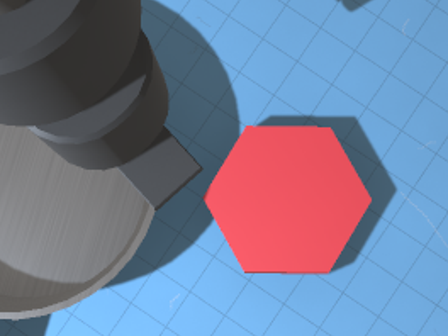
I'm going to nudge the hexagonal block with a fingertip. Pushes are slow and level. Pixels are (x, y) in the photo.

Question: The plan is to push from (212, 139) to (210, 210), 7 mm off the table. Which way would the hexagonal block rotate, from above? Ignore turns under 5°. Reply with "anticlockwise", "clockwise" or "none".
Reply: anticlockwise
